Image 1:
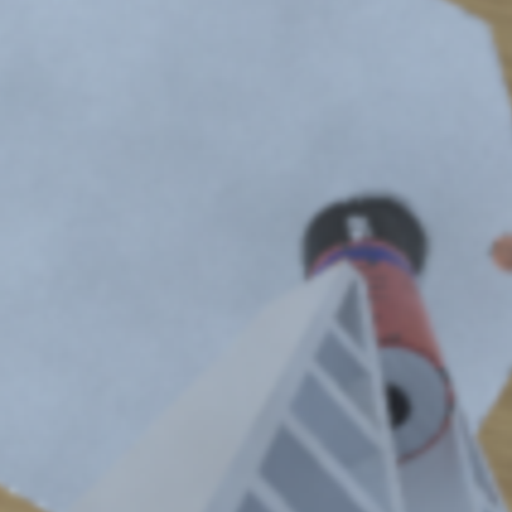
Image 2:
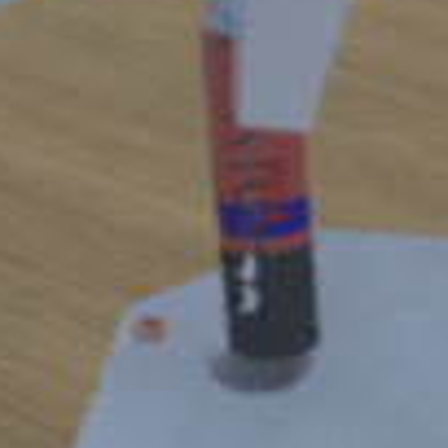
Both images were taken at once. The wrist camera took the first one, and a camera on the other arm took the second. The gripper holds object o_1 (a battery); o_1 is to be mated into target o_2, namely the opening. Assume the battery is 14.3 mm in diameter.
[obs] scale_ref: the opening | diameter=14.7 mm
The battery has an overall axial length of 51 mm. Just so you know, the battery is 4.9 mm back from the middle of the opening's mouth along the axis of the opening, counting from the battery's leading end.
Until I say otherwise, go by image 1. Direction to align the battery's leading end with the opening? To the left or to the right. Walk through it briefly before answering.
Tip at (351, 246), opening at (376, 248)
Gap along the axis ≈ 4.9 mm
Pushed straight in, it lands at (354, 241)
Its miss has a component of 22.0 px to the left
Scale that way ≈ 6.9 px/mm
Offset = 22.0 / 6.9 = 3.2 mm
Final answer: right
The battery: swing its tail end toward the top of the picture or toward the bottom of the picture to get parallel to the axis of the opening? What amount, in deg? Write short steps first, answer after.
Tip at (351, 246)
50 mm back along its center line: (387, 404)
If it were straight, that would be at (317, 319)
The difference has a component of 87.8 px toward the bottom of the picture
At about 9.41 px/mm, that's 87.8 / 9.41 = 9.3 mm
Its tail end leans asin(9.3 / 50) = 11° that way, so its tip points toward the top of the picture
Final answer: 11 deg up
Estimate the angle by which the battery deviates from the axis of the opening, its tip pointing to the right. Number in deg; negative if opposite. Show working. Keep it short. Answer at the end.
Tip at (351, 246)
50 mm back along its center line: (387, 404)
If it were straight, that would be at (317, 319)
The difference has a component of 69.0 px to the right
At about 9.57 px/mm, that's 69.0 / 9.57 = 7.2 mm
Its tail end leans asin(7.2 / 50) = 8° that way, so its tip points to the left
Final answer: -8
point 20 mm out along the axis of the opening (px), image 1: (368, 272)
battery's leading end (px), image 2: (274, 343)
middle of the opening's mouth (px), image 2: (259, 360)
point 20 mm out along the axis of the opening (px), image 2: (256, 254)
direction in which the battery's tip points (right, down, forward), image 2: [0.03, 0.90, 0.43]
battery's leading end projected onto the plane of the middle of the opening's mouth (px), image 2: (275, 369)
